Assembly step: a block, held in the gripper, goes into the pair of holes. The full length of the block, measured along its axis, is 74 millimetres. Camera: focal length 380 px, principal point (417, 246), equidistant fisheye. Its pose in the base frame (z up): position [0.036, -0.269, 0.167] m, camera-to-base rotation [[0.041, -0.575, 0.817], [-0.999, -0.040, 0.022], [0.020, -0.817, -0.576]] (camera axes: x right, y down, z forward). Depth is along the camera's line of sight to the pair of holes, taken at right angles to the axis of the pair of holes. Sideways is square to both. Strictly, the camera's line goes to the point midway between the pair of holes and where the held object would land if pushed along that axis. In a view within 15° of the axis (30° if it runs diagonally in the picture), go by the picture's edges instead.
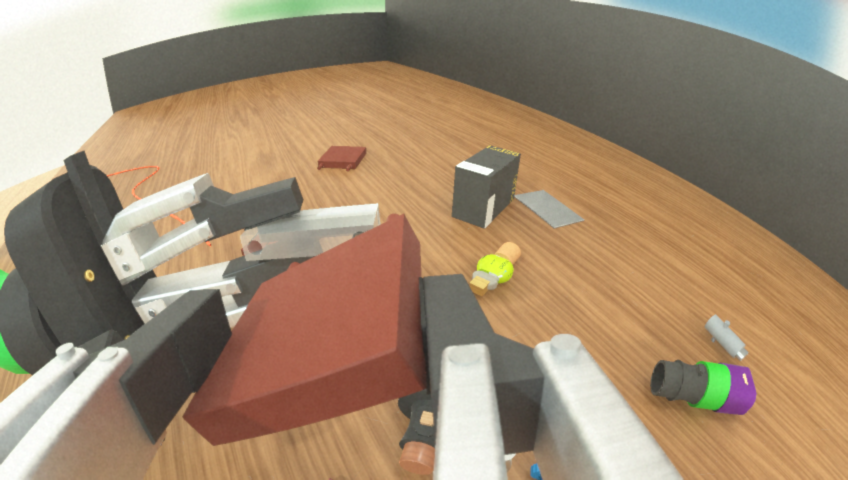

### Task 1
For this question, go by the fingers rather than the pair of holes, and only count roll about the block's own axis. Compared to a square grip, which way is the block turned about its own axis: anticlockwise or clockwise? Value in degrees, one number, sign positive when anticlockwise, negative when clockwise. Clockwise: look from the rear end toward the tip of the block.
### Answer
23
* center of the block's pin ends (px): (343, 245)
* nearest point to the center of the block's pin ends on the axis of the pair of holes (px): (303, 246)

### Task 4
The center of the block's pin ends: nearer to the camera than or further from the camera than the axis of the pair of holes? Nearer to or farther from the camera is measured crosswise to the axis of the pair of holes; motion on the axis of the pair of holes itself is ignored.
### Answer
nearer

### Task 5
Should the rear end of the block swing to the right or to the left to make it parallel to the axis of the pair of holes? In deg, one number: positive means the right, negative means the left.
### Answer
1

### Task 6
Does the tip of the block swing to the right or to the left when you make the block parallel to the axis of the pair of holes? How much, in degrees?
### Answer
1° left

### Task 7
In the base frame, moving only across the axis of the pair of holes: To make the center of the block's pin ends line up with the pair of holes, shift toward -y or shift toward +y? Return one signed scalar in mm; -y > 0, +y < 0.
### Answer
-14

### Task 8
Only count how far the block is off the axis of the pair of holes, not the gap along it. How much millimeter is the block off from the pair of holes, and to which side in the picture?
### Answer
12 mm to the right

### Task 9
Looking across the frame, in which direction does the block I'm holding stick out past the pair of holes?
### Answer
To the right.

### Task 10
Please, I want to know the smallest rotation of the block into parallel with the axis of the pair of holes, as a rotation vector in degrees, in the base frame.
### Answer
[0, 0, 1]

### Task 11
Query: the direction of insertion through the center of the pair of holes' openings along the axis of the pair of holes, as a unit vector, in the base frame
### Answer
[0.98, 0.06, -0.18]
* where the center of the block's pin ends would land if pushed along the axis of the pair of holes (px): (344, 241)

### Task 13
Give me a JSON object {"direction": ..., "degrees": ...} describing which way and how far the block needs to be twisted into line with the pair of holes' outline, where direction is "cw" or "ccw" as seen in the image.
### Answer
{"direction": "cw", "degrees": 23}

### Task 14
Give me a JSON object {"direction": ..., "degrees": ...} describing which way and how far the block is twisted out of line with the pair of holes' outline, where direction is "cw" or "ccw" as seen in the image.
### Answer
{"direction": "ccw", "degrees": 23}
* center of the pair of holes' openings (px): (305, 243)
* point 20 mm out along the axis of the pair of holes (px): (290, 270)
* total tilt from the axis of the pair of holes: 1°
